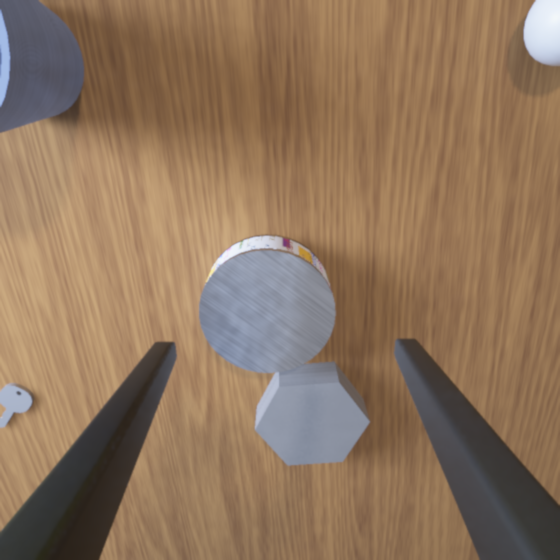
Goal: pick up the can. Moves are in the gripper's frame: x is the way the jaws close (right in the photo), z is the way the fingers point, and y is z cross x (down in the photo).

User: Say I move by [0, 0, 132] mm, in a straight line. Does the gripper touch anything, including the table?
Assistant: No

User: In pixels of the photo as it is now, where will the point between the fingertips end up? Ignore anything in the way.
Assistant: [283, 232]

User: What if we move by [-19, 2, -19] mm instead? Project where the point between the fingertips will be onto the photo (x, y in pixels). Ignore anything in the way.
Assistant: [213, 395]

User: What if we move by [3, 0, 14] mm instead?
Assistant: [292, 325]

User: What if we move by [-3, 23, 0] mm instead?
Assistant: [275, 410]

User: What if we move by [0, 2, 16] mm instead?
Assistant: [284, 328]
